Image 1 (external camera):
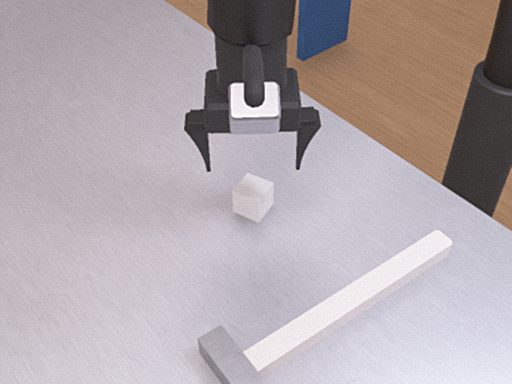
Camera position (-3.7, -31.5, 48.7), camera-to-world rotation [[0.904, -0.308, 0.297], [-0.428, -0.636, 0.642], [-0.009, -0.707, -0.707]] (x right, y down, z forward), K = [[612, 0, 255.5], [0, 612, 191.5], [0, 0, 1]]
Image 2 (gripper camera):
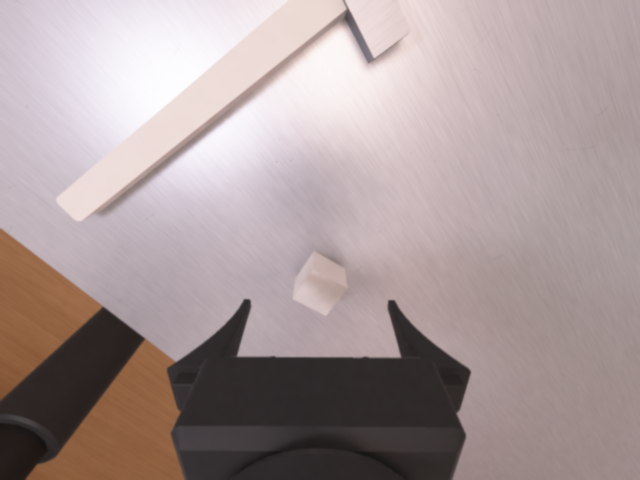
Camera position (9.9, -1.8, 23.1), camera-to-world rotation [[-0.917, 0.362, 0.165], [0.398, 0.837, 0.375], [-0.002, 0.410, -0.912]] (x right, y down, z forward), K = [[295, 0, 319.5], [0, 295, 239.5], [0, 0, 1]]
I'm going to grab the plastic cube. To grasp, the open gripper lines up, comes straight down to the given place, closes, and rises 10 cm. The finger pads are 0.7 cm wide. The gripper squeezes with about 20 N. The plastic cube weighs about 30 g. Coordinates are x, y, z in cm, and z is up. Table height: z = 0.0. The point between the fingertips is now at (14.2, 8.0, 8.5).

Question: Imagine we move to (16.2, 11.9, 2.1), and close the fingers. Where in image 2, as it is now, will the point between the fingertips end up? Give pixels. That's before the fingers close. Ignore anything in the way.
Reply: (316, 299)

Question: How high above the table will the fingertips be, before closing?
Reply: 2.1 cm

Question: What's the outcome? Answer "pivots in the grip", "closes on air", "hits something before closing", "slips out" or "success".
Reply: slips out
